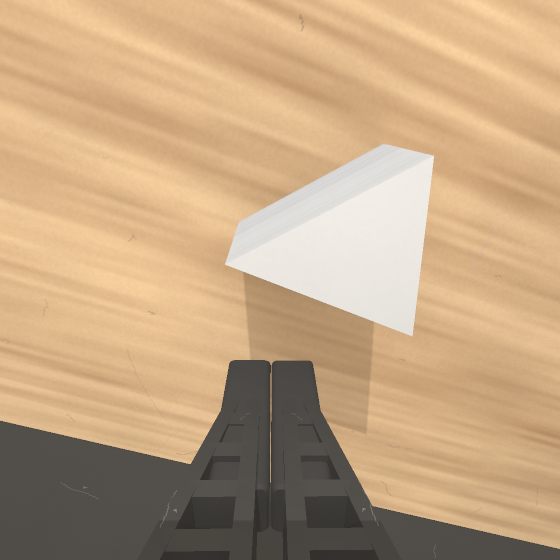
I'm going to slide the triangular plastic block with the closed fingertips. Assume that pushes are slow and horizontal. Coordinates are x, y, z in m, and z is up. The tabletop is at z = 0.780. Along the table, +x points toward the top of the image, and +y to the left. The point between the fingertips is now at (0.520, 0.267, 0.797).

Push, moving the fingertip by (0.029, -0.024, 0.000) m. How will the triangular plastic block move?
It slides, and turns counterclockwise by about 25° (seen from above).

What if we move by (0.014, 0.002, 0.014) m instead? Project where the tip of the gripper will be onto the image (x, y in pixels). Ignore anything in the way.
(258, 366)
